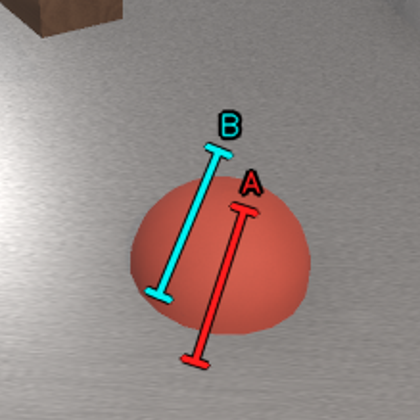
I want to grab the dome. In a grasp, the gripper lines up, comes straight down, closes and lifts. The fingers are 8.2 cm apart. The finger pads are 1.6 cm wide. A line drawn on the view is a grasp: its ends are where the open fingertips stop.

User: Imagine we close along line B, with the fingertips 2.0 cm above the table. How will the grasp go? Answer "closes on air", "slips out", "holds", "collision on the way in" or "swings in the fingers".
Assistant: slips out
